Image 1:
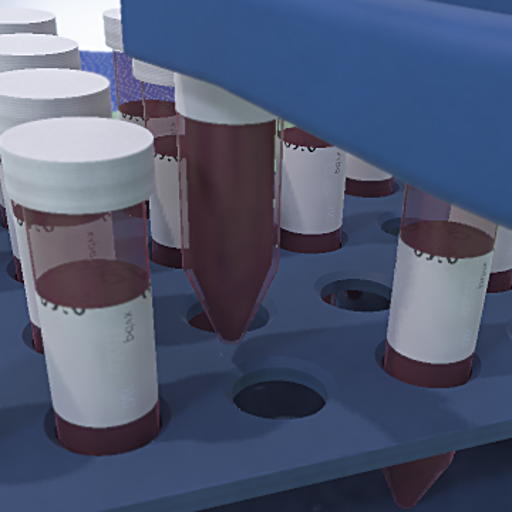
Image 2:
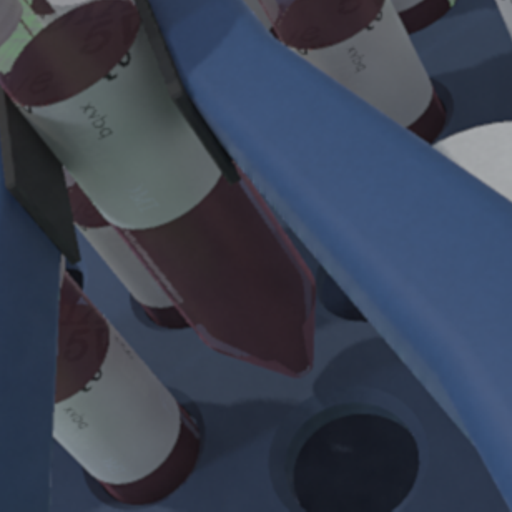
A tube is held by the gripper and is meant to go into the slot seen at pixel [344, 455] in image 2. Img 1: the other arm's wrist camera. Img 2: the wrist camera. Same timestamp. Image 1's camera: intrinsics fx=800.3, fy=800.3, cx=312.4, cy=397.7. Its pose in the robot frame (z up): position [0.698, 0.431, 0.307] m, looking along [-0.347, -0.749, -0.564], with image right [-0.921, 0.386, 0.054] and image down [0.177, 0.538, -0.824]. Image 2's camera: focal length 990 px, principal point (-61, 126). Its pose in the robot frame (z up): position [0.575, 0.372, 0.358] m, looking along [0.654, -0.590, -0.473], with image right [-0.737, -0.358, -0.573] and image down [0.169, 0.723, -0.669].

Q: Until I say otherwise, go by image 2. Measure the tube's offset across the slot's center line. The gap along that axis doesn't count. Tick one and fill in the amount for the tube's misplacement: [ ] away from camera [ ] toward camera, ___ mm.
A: Away from camera, 14.8 mm
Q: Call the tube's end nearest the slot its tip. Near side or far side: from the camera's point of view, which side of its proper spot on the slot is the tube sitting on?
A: Far side
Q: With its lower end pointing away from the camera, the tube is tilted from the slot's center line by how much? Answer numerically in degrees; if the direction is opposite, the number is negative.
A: 0
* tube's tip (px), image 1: (231, 339)
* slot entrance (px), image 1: (279, 385)
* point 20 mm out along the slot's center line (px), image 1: (282, 307)
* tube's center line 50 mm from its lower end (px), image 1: (230, 117)
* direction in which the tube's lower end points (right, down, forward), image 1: [-0.06, 0.82, 0.56]
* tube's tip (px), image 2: (298, 365)
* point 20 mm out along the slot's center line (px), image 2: (295, 388)
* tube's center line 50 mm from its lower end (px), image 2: (165, 180)
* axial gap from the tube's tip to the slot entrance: 6.0 mm
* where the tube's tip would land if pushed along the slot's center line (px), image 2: (312, 384)
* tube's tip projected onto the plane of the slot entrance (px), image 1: (231, 361)
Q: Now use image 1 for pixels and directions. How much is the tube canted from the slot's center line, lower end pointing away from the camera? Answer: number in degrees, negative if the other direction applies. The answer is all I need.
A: 0
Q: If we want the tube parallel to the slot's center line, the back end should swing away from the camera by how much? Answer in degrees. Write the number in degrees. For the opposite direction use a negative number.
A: 0
